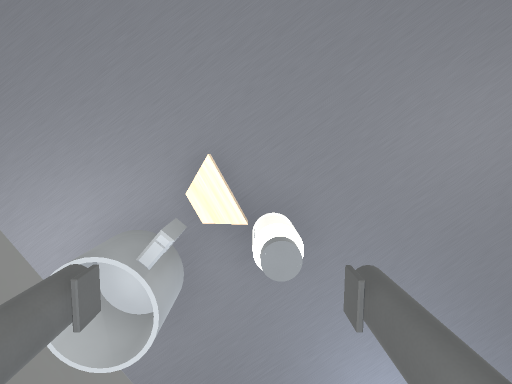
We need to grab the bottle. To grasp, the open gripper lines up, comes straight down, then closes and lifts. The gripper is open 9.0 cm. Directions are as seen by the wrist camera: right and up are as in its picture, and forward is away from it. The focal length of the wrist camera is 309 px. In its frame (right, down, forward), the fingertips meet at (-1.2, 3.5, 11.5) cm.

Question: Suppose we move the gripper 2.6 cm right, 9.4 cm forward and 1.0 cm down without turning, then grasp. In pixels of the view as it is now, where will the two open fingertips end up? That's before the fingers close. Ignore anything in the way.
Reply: (209, 258) and (342, 259)

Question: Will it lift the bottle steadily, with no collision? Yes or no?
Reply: Yes

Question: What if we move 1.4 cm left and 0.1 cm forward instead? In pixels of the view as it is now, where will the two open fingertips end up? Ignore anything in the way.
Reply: (63, 286) and (305, 287)

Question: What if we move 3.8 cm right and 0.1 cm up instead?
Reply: (202, 285) and (444, 286)

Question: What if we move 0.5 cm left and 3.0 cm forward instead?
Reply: (122, 267) and (315, 268)

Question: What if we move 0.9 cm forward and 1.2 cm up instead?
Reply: (112, 249) and (337, 250)
